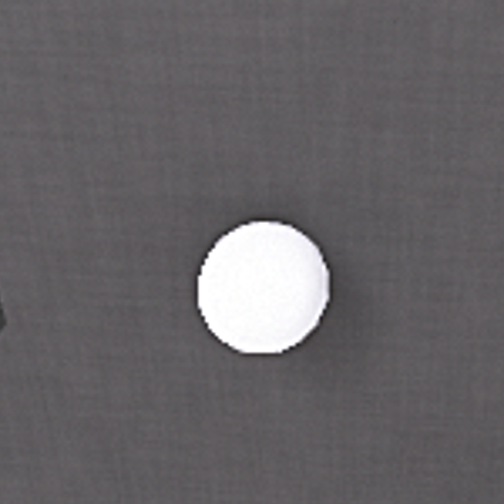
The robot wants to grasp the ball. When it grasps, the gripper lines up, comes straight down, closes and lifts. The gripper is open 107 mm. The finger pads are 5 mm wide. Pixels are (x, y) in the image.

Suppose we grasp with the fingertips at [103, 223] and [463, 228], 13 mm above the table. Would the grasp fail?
Yes.
